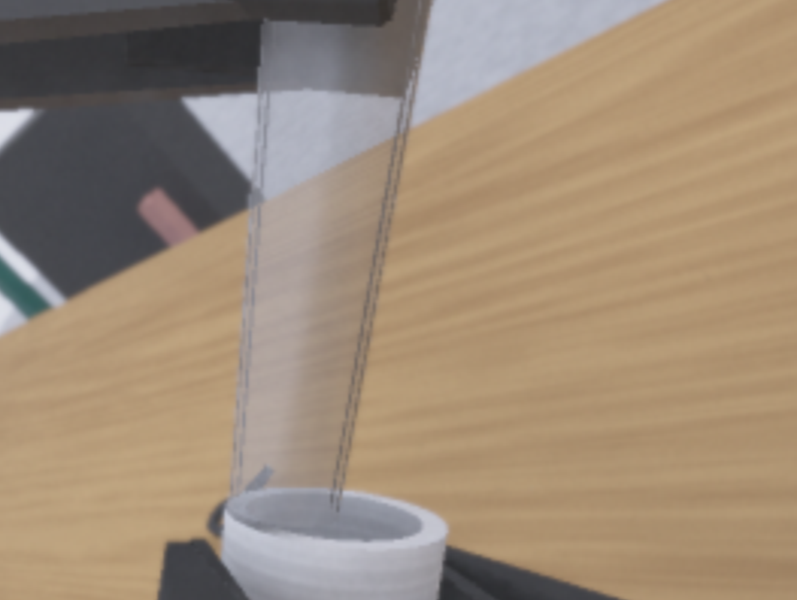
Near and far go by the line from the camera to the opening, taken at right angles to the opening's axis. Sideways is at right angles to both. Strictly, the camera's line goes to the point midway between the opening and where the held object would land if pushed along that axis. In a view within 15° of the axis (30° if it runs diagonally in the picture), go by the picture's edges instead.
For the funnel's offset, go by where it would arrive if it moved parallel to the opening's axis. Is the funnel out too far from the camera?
No

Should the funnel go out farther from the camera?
Yes

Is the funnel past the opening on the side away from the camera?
No

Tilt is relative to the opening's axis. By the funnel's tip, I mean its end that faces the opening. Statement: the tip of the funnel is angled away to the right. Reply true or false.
false

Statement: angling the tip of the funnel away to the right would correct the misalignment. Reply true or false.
true

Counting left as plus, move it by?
-5.1 mm
